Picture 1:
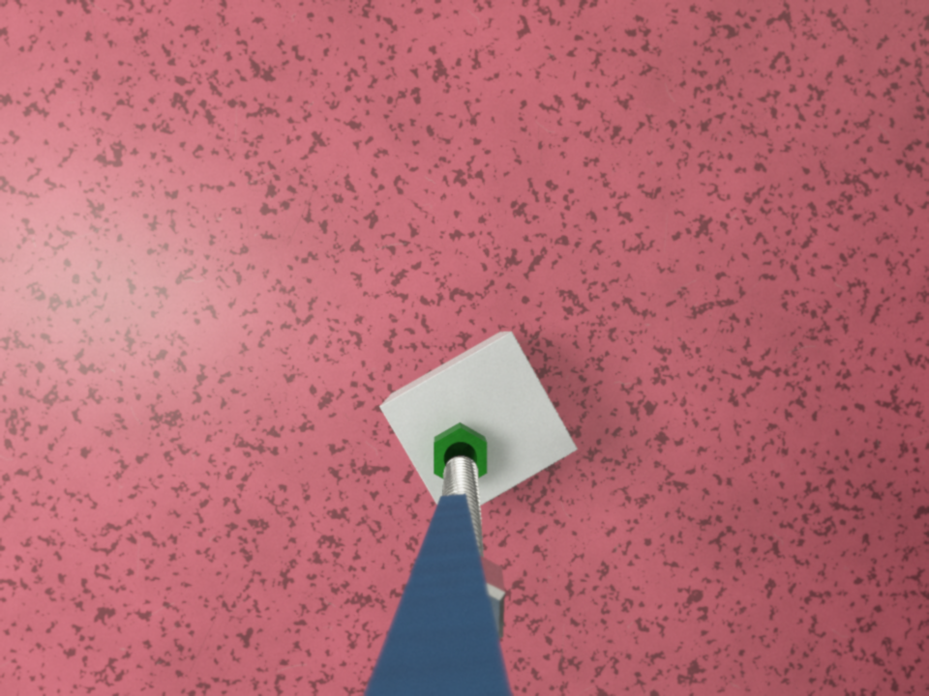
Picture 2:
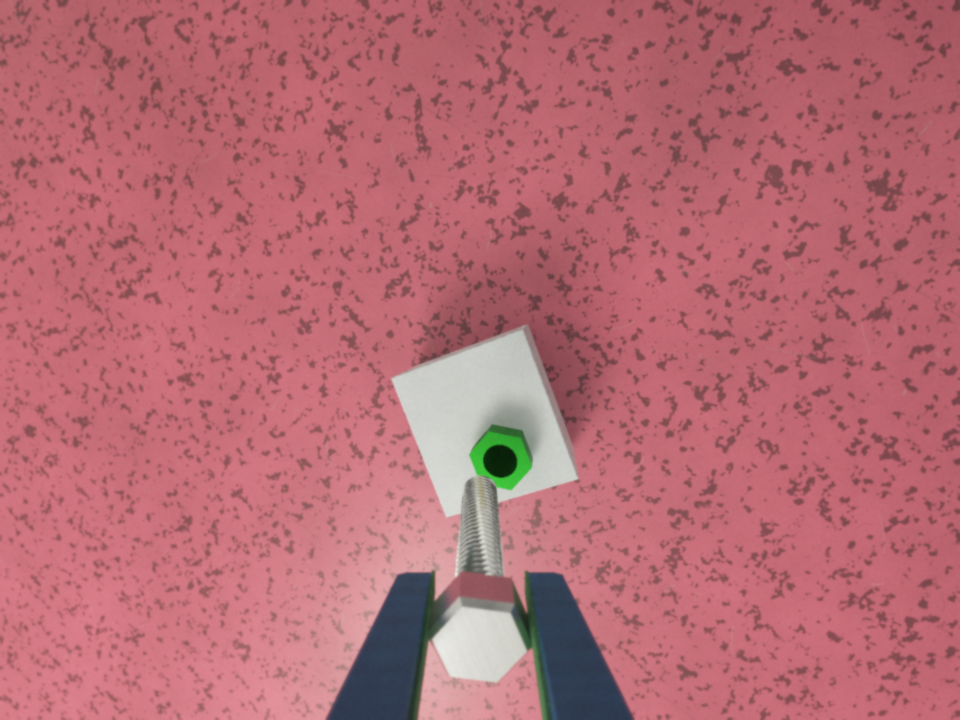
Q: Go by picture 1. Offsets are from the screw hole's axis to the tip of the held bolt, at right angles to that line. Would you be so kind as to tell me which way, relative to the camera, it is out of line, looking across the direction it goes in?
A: Toward the camera
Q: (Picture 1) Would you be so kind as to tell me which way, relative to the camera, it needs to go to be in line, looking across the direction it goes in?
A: Away from the camera
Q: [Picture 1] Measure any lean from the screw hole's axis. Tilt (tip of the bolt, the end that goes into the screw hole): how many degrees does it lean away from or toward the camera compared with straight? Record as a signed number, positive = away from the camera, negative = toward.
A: -9°
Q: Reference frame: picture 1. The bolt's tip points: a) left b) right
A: b
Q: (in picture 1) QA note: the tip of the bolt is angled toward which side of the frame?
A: Right
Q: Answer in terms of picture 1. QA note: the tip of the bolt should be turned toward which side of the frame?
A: Left
